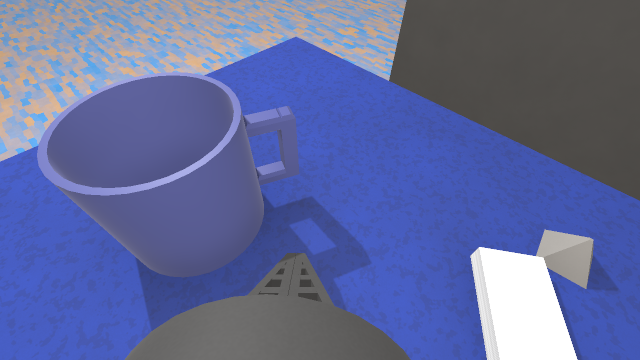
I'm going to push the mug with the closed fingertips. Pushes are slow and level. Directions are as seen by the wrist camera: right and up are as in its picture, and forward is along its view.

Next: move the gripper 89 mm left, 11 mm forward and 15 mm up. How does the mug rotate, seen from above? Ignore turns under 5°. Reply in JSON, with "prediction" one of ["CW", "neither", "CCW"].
{"prediction": "CW"}
